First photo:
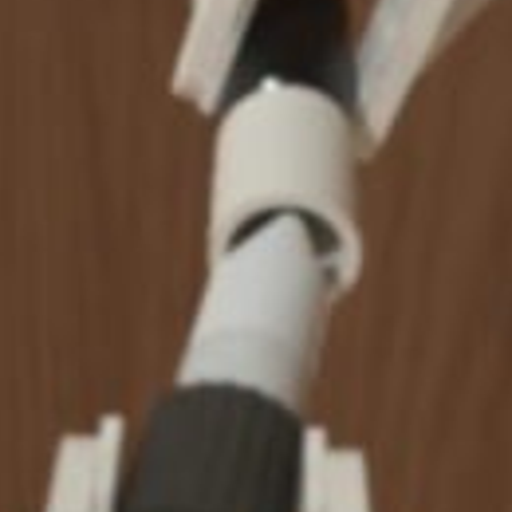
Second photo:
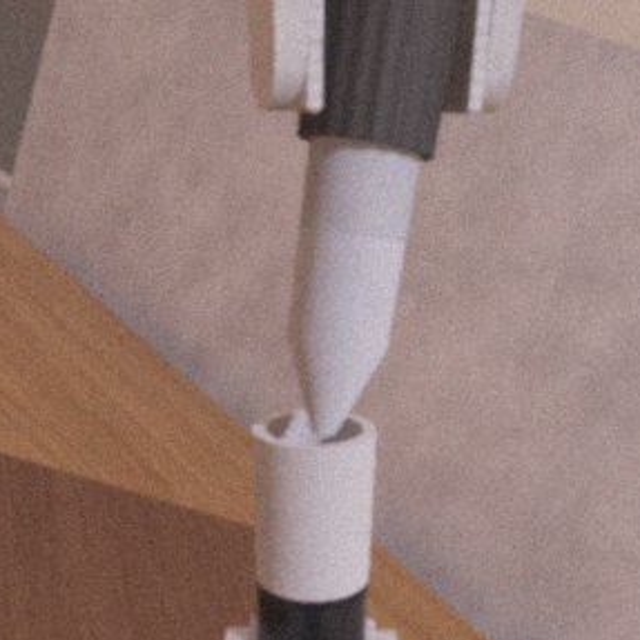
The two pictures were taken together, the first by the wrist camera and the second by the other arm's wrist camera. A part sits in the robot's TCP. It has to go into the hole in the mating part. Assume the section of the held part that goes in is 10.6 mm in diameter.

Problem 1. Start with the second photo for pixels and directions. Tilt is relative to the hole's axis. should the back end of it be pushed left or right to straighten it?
left

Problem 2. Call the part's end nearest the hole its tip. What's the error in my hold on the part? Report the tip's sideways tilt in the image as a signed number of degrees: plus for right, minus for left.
-7.6°

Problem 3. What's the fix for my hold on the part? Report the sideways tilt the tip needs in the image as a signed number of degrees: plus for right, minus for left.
7.6°

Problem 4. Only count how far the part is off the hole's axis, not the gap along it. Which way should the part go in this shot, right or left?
It should go left.

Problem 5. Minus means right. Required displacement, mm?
1.0 mm

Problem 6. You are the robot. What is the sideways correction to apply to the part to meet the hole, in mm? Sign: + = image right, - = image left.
-1.0 mm

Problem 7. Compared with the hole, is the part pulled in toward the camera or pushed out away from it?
Pulled in

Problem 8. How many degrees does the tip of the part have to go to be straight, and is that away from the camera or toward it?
8.0°, away from the camera
